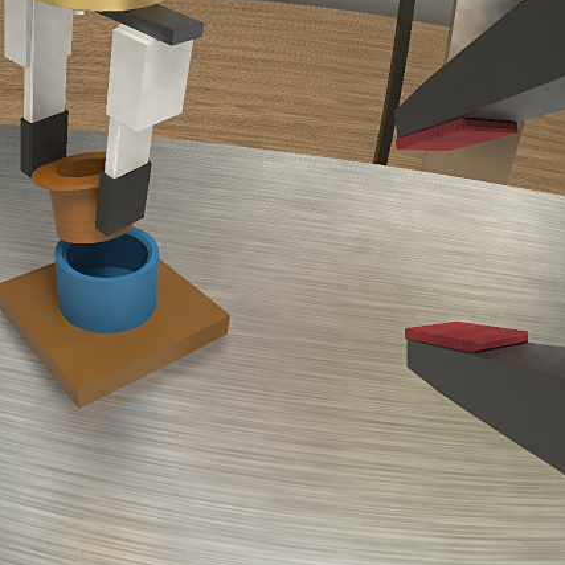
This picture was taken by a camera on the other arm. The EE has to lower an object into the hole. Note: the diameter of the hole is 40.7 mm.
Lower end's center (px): [94, 227]
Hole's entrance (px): [106, 250]
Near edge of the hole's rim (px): [107, 275]
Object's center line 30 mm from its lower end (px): [86, 168]
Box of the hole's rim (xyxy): [65, 228, 148, 275]
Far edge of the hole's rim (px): [106, 228]
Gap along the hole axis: 10.4 mm
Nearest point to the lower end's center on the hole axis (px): [106, 232]
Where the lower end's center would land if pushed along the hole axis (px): [95, 244]
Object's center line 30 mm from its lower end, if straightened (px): [93, 172]
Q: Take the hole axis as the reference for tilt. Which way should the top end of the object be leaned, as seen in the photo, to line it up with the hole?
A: Right
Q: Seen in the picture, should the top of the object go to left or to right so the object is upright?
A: right
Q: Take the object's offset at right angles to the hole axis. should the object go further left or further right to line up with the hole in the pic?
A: further right
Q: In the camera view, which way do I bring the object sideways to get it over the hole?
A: To the right
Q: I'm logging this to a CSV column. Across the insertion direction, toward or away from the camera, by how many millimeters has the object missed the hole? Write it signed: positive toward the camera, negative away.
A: -5.0
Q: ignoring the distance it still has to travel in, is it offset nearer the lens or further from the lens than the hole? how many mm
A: further from the lens, 5.0 mm
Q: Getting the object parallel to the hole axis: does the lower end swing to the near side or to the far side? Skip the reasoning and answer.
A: Far side
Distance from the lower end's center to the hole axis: 7.6 mm
